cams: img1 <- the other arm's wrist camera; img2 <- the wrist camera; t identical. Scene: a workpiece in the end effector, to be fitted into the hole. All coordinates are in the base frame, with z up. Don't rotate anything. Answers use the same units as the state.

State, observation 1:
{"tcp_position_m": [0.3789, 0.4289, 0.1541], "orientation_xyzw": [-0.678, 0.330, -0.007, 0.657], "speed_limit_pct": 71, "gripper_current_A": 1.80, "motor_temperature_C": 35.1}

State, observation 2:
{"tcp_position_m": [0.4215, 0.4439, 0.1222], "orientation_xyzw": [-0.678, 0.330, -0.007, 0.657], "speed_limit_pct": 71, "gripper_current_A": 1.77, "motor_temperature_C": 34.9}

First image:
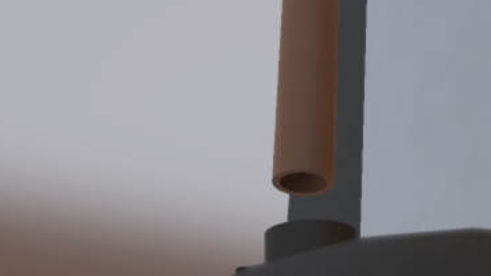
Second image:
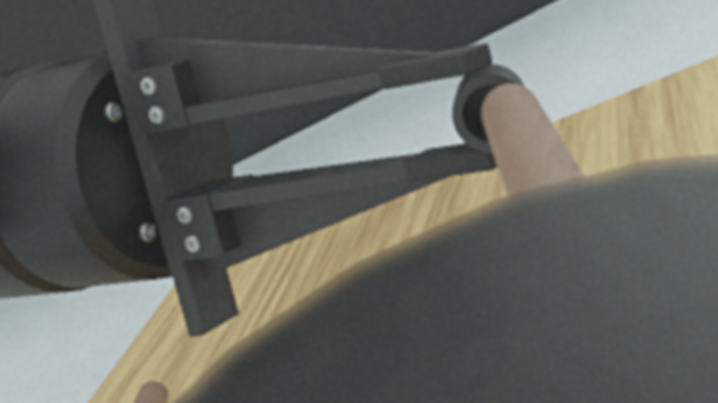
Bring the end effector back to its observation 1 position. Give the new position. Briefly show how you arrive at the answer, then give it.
Now at [0.4215, 0.4439, 0.1222]
Move by [-0.0426, -0.0150, 0.0319]
x: 0.4215 - 0.0426 = 0.3789
y: 0.4439 - 0.0150 = 0.4289
z: 0.1222 + 0.0319 = 0.1541
=> [0.3789, 0.4289, 0.1541]

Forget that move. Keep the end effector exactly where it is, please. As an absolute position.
[0.4215, 0.4439, 0.1222]
